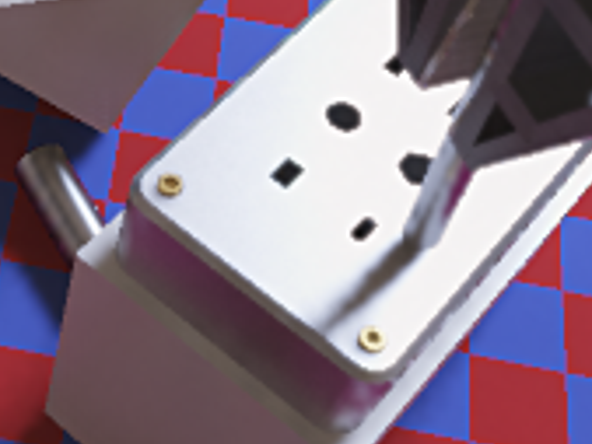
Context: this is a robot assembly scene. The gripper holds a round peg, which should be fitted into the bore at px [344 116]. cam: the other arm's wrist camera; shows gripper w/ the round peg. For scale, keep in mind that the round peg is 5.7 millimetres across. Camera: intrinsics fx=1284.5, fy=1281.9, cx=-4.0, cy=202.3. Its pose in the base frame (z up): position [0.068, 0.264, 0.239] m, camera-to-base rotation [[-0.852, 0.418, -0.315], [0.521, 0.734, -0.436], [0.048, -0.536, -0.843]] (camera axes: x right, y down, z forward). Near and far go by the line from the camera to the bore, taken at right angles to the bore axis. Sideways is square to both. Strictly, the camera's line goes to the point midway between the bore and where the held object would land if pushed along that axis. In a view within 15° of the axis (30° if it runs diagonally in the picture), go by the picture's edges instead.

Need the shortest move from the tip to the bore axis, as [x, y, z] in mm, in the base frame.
[-4.3, -22.3, 0.0]

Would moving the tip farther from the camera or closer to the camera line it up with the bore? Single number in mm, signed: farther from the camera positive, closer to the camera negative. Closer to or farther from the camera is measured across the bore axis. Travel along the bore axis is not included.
14.0

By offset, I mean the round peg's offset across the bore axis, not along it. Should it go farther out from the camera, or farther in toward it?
Farther out from the camera, 14.0 mm.

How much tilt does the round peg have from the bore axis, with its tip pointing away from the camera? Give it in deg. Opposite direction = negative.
2.5

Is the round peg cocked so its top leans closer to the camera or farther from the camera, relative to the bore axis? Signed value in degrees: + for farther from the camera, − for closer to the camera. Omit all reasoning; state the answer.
-2.5

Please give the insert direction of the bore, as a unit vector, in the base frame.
[0.00, 0.00, -1.00]

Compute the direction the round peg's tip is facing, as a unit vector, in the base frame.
[-0.07, 0.04, -1.00]
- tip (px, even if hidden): (420, 236)
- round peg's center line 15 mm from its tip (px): (448, 179)
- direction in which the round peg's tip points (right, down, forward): [0.03, 0.53, 0.85]
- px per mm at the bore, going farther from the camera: 5.1

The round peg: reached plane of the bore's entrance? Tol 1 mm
yes
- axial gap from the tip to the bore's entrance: 0.3 mm
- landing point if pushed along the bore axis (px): (419, 237)
